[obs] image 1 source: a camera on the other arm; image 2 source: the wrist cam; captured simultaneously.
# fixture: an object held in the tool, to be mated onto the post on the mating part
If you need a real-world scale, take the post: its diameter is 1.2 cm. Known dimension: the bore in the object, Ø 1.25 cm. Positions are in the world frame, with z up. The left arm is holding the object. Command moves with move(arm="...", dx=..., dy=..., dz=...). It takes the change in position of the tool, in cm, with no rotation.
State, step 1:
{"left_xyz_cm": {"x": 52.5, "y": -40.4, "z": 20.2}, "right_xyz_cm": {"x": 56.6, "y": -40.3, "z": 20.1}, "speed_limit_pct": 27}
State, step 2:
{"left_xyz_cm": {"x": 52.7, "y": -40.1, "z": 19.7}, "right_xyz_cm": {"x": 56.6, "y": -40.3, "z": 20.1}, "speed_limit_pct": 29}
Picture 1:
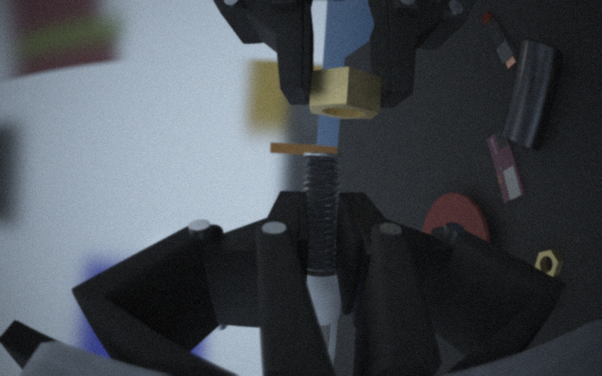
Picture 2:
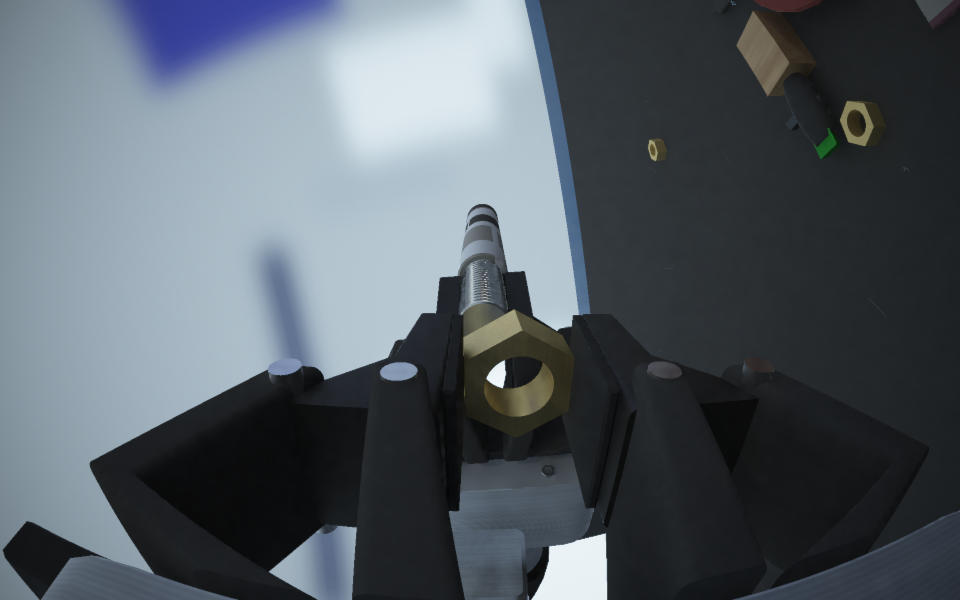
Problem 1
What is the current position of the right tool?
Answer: {"x": 56.6, "y": -40.3, "z": 20.1}
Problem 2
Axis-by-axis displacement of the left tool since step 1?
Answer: {"x": 0.2, "y": 0.3, "z": -0.5}
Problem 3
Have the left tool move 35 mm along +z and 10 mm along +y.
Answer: move(arm="left", dx=0.0, dy=1.0, dz=3.5)
